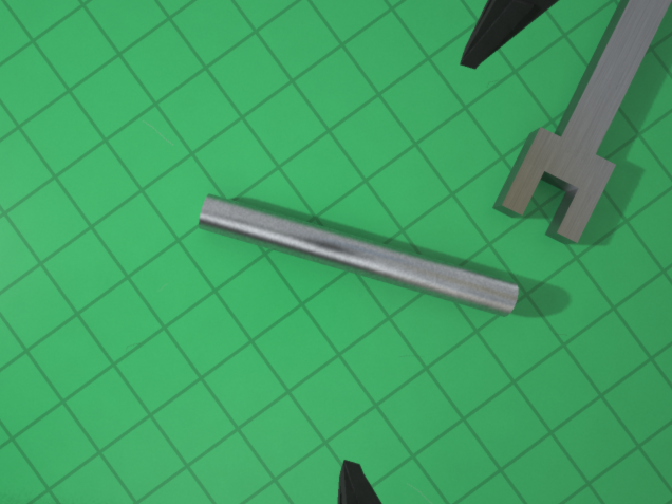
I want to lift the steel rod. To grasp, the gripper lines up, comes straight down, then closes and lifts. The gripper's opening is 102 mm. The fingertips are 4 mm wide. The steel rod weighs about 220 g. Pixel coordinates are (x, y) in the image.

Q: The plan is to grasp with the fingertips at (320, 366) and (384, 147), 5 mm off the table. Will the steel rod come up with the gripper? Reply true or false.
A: true
